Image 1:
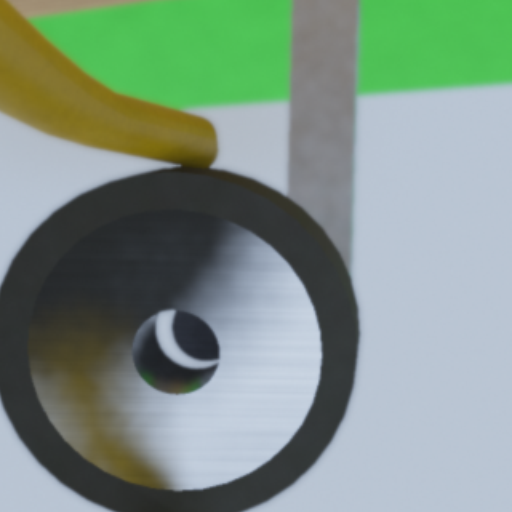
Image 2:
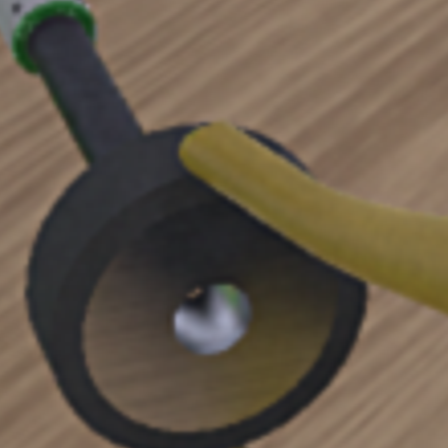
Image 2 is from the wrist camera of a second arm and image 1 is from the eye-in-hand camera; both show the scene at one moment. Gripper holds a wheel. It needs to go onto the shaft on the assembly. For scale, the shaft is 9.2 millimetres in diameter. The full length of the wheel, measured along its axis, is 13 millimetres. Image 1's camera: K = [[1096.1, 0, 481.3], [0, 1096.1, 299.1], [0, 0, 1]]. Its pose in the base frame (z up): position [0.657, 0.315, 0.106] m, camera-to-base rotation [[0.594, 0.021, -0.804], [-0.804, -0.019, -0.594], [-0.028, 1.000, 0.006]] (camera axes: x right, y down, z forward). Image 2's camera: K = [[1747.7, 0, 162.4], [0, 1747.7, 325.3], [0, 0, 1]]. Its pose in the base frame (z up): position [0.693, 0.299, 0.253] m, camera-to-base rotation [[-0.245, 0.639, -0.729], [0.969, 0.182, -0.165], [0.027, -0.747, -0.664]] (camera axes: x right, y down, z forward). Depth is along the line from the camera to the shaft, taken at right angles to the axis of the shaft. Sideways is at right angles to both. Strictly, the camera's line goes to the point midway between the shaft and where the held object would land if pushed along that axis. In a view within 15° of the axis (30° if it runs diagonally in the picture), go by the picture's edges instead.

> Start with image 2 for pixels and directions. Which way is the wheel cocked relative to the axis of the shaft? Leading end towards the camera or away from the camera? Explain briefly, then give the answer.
If it were straight, the wheel would be seen about 44° from end-on
It's seen about 35° from end-on
Its tail end leans 44 - 35 = 9° towards the camera, so its leading end points away from the camera
Answer: Away
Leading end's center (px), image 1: (196, 329)
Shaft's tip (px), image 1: (206, 327)
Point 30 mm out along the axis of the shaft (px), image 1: (148, 336)
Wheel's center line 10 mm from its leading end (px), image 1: (181, 346)
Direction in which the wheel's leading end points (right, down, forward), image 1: [-0.08, -0.17, 0.98]
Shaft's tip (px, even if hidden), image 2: (161, 231)
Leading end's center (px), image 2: (179, 267)
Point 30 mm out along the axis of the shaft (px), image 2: (246, 383)
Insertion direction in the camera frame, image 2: [-0.33, -0.63, 0.70]
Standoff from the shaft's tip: 7.6 mm
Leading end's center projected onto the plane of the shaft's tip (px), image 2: (159, 231)
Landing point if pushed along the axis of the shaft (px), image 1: (208, 327)
